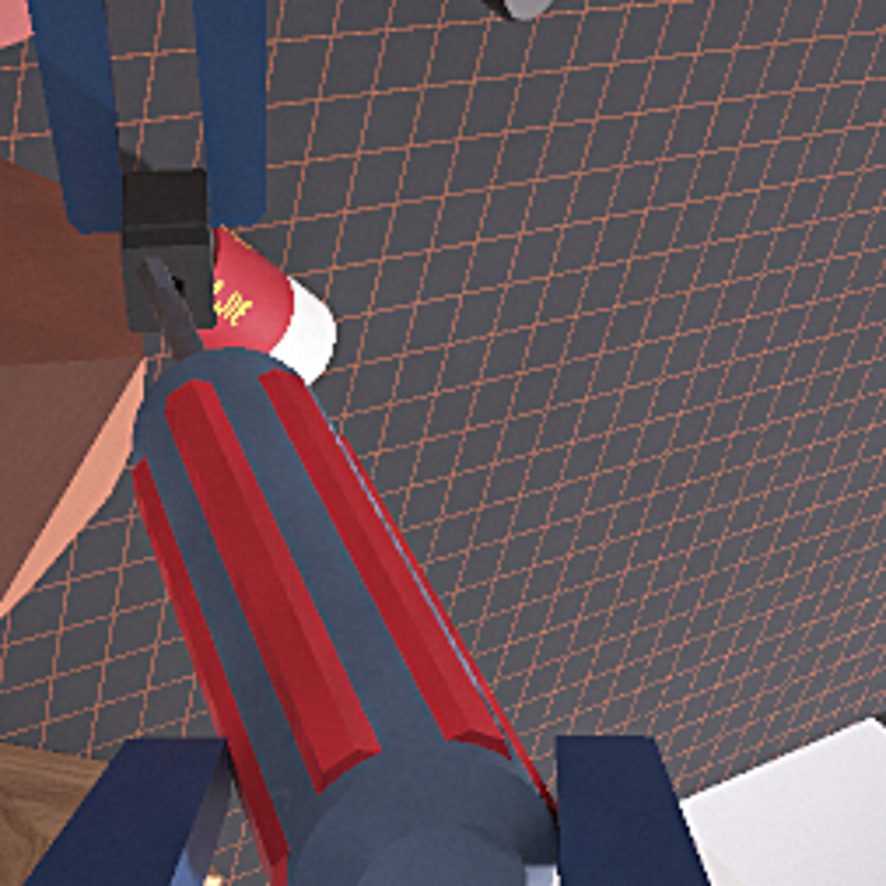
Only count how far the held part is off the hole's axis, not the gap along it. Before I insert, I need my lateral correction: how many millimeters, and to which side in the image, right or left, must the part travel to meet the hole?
1.9 mm, right

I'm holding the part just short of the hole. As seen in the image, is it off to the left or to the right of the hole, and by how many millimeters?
To the left, 1.9 mm

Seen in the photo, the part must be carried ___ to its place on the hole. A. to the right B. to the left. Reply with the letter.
A

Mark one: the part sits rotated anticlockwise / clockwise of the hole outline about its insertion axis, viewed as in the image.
anticlockwise

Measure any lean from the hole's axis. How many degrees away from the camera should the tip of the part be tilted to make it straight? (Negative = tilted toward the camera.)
-5.7°

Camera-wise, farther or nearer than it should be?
Nearer

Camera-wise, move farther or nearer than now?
Farther

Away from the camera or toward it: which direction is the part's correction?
Away from the camera.

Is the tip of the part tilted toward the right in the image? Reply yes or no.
no

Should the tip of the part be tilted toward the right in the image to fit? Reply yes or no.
yes
